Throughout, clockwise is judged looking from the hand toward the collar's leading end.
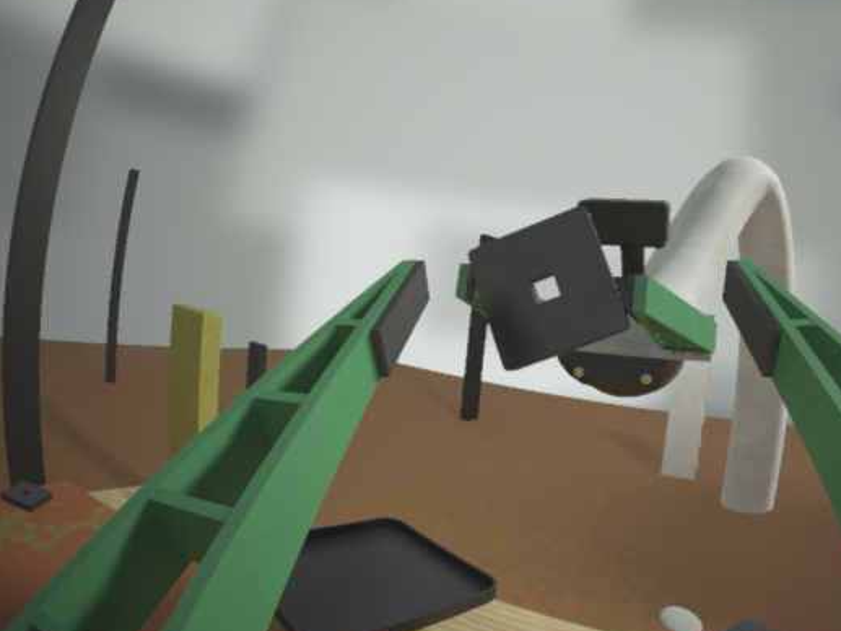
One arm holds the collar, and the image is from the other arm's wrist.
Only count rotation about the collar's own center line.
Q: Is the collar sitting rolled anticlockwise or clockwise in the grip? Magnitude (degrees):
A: clockwise, 26°

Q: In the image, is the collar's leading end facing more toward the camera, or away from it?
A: toward
